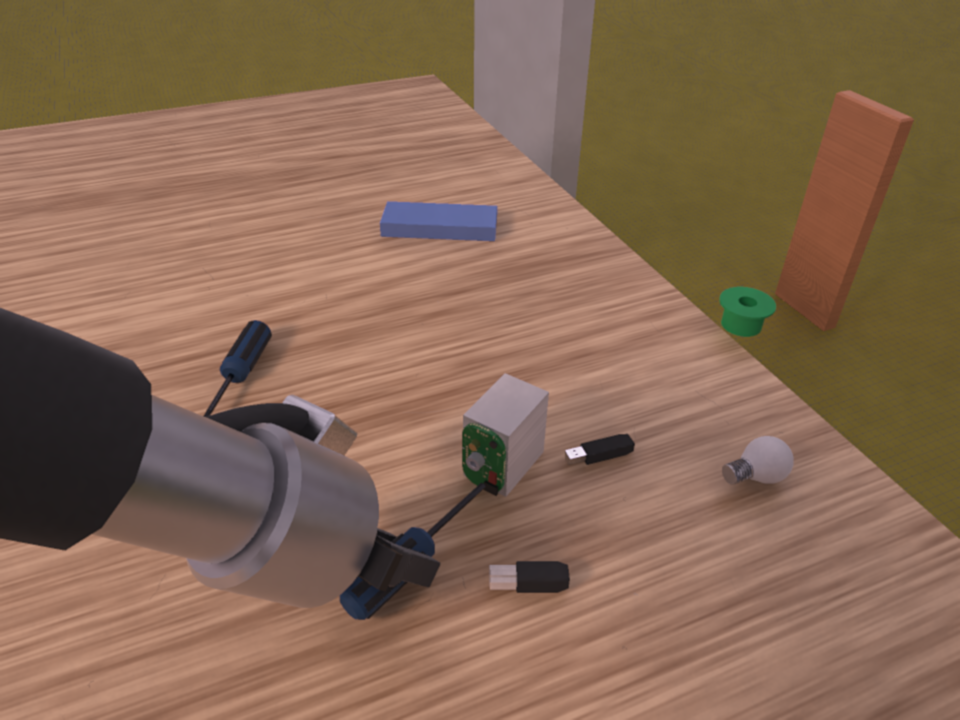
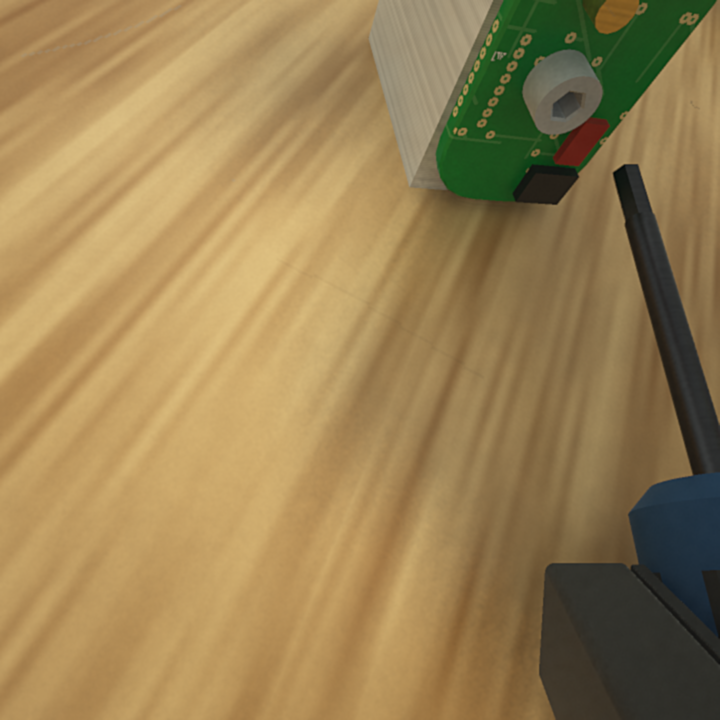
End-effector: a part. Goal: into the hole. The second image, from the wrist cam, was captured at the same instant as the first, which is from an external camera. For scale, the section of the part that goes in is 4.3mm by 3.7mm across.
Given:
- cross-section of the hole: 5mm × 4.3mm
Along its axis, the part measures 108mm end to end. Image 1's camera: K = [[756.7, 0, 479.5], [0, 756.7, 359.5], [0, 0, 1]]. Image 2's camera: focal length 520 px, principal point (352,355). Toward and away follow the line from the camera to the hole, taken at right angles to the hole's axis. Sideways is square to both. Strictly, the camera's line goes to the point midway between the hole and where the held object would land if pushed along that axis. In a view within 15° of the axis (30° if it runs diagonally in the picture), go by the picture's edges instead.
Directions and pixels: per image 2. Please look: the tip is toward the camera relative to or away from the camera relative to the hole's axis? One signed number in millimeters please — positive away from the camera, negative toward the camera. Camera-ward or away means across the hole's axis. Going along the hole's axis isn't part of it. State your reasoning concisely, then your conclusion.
Image 2: tip at (625,171), hole at (567,107)
Image 1: tip at (483,485), hole at (472,464)
Let g be the gap along the axis, d the offset away from image 2's camera, and s the offset to the right in image 2
s ≈ 2.8 mm
In image 2 it looks 13.5 mm out along the axis: 0.73 g + 0.68 d - 0.01 s = 13.5
In image 1 it looks 13.2 mm across the axis (right is positive): 0.99 d + 0.14 s = 13.2
Solving: g = 6.5 mm, d = 12.9 mm
Answer: 12.9
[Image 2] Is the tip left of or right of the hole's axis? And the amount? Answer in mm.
Right, 2.8 mm
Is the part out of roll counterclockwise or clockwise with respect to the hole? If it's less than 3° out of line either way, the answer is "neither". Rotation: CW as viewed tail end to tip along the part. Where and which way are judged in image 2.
Counterclockwise
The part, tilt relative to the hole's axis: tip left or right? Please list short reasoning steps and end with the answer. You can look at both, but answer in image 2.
Tip at (625,171)
30 mm back along its center line: (673,337)
If it were straight, that would be at (711,331)
The difference has a component of 36.3 px left
At about 8.63 px/mm, that's 36.3 / 8.63 = 4.2 mm
Its tail end leans asin(4.2 / 30) = 8° that way, so its tip points right
Answer: Right
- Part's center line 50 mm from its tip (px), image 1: (425,538)
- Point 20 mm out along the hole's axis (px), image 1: (454,484)
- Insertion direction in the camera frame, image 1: [0.55, -0.52, 0.65]
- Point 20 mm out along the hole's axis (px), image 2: (618,206)
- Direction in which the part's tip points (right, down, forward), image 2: [0.00, -0.91, 0.42]
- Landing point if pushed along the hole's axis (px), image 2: (610,143)
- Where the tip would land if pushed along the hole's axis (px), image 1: (489,478)
